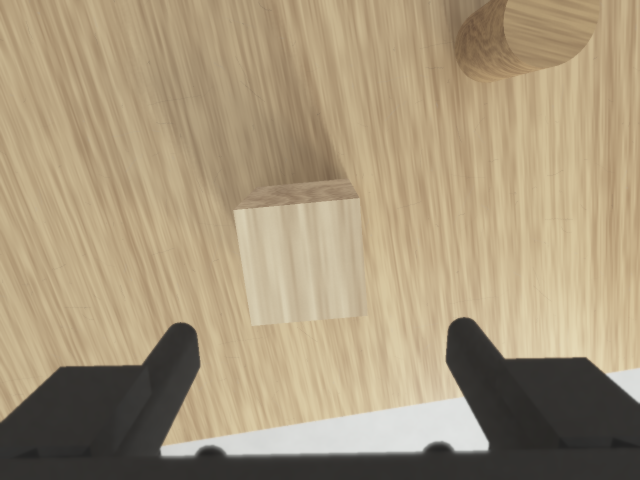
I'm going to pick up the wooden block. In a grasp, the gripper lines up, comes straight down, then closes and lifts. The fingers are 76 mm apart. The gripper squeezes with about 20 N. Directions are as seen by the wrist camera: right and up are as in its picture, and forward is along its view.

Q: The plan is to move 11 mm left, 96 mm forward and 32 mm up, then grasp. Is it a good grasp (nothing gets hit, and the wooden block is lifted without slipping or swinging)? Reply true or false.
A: true

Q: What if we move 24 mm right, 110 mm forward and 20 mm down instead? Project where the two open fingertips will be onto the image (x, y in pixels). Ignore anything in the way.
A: [298, 330] and [427, 328]

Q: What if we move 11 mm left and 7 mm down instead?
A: [164, 368] and [409, 364]

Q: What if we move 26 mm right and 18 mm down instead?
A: [284, 405] and [529, 401]
